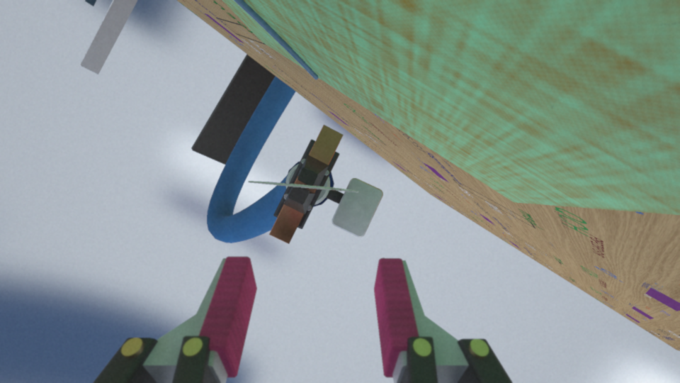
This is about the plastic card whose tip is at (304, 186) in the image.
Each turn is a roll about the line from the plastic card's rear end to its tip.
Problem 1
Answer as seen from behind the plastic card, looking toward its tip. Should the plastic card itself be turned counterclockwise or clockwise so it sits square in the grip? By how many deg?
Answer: 21 degrees counterclockwise
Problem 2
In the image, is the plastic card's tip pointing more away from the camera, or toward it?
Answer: toward
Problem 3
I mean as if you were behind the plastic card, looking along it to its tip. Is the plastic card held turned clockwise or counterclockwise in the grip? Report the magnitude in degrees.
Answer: 21 degrees clockwise
